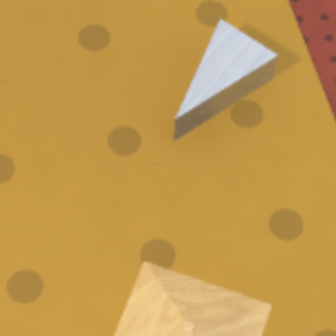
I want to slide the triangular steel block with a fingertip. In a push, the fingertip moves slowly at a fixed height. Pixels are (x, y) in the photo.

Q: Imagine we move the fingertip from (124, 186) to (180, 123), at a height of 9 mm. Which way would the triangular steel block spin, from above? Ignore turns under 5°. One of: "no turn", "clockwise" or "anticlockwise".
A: no turn
